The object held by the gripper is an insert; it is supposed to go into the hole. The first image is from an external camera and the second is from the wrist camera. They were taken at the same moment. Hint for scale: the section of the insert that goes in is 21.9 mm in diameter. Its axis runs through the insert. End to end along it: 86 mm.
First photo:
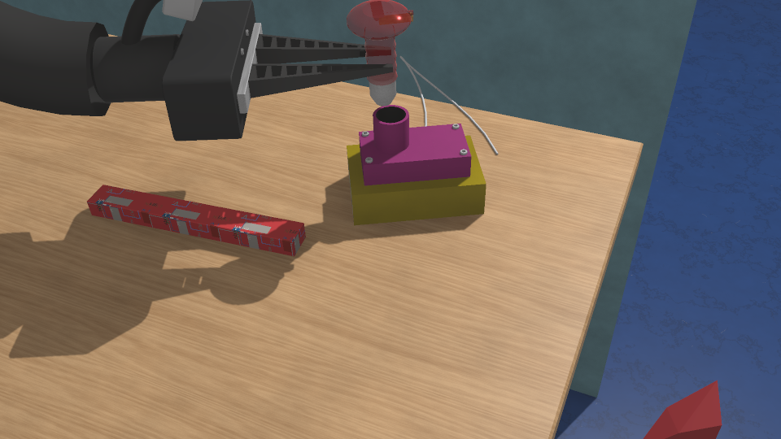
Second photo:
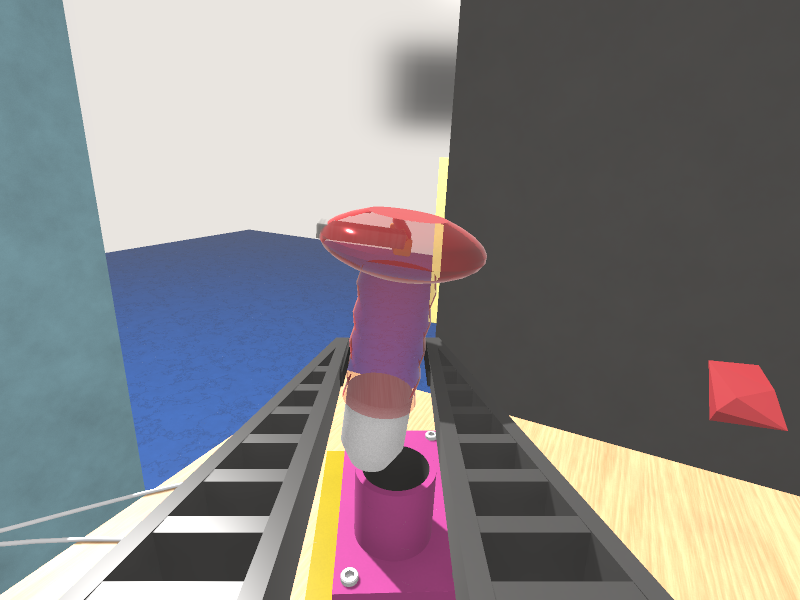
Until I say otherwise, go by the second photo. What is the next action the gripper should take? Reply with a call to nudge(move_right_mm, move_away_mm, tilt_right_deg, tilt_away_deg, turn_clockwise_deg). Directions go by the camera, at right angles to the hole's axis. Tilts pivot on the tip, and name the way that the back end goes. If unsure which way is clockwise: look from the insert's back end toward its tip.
nudge(9.6, 5.3, -6, 1, 0)
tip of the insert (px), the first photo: (383, 100)
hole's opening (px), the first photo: (390, 114)
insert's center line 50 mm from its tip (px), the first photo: (380, 49)
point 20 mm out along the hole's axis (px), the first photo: (390, 93)
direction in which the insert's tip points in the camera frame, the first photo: [0.04, 0.68, 0.73]
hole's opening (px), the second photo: (395, 466)
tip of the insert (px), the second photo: (369, 457)
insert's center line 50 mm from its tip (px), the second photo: (390, 328)
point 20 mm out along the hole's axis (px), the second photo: (398, 419)
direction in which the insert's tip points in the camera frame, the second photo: [-0.15, 0.93, 0.32]
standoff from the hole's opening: 7.6 mm
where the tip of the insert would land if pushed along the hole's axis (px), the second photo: (369, 475)
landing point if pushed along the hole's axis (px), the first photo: (383, 108)
